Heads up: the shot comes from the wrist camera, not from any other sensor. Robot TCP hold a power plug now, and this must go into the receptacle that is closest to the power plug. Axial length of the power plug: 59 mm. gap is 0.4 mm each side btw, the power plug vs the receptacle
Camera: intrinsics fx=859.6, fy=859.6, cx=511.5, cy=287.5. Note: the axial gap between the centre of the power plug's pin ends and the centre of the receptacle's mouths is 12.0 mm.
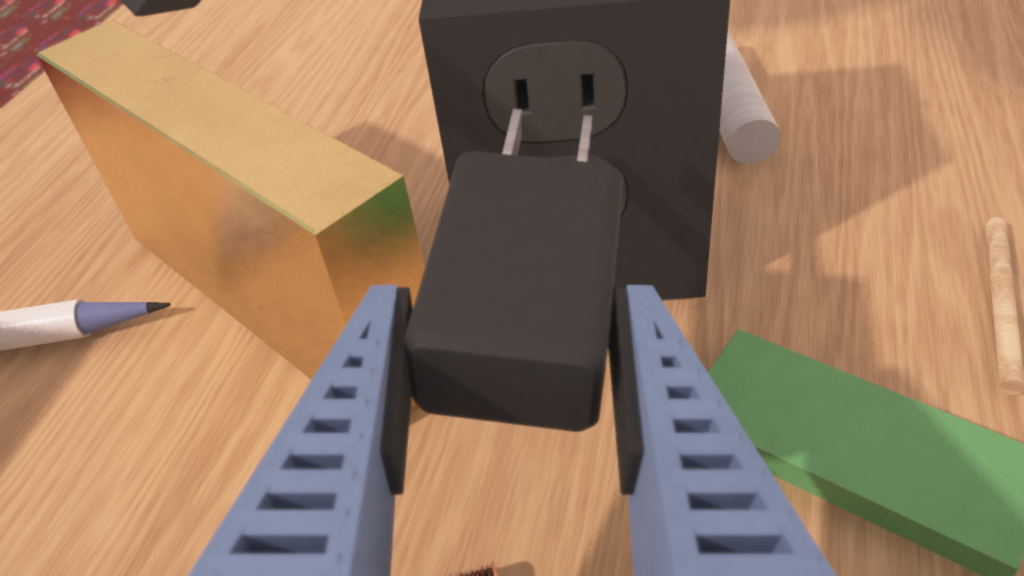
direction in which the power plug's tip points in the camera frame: [0.15, -0.74, 0.66]
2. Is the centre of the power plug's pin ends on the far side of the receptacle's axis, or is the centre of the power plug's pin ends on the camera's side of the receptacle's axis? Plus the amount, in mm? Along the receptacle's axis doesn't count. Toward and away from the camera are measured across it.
camera's side, 1.0 mm
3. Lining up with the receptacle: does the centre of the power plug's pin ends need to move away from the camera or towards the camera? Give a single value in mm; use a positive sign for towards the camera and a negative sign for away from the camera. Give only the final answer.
-1.0
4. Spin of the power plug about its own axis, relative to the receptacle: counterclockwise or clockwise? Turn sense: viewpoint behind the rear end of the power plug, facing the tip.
clockwise
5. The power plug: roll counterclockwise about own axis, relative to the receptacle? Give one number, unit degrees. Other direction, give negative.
-6
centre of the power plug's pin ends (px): (552, 125)
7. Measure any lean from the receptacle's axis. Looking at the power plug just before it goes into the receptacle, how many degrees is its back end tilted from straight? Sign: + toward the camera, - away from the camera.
-3°
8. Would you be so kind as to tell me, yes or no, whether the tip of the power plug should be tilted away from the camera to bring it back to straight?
Yes
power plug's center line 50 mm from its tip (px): (511, 340)
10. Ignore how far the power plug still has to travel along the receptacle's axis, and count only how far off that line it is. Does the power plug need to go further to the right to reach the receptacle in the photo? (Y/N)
Y
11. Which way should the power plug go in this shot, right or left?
It should go right.
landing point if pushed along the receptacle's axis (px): (550, 90)
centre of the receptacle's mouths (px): (555, 94)
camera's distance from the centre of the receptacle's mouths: 16.9 cm
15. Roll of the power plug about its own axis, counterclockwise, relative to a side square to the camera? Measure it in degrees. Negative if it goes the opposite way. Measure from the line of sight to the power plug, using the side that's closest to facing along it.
7
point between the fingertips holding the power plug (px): (511, 311)
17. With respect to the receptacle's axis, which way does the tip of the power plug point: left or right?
right
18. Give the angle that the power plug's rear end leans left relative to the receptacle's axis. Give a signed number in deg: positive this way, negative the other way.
8
